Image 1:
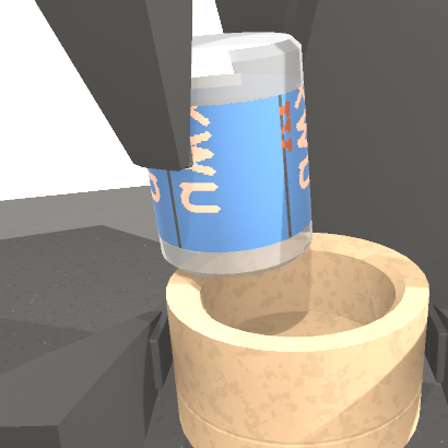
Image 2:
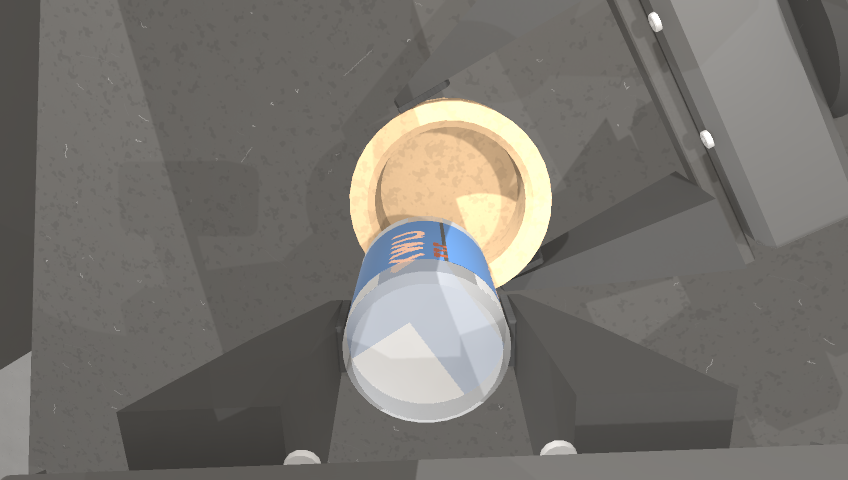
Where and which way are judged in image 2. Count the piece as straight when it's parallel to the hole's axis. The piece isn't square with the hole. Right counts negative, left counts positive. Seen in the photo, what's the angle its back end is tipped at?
-2.2°

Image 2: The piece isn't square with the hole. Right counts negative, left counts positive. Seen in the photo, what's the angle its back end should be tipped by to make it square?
2.2°

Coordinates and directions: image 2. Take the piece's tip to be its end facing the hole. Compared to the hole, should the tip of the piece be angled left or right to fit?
Right.

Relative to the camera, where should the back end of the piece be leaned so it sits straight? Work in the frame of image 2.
Toward the camera

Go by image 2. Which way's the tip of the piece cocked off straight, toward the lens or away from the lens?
Toward

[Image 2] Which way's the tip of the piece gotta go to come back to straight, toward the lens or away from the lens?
Away

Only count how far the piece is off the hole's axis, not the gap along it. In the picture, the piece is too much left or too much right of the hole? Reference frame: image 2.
Too much left

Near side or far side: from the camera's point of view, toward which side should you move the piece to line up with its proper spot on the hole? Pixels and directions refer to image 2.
Near side
